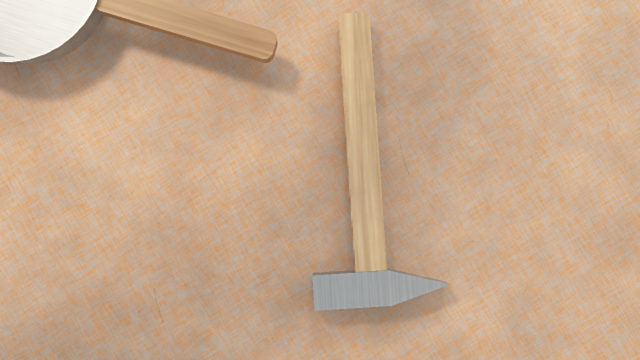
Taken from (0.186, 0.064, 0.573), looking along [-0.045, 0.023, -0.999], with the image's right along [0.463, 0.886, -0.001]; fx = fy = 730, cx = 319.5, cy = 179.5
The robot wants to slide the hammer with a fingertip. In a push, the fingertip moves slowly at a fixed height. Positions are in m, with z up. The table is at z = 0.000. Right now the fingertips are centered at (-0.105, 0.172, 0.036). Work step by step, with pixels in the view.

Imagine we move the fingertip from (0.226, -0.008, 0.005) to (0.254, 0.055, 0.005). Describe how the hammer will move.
Center of mass: (366, 271)
Path: (261, 305) to (351, 299)
Looking along the push, its line passes 0.022 m right of the center of mass.
Pushing on the right turns it counterclockwise.
Answer: It slides, and turns counterclockwise by about 20° (seen from above).
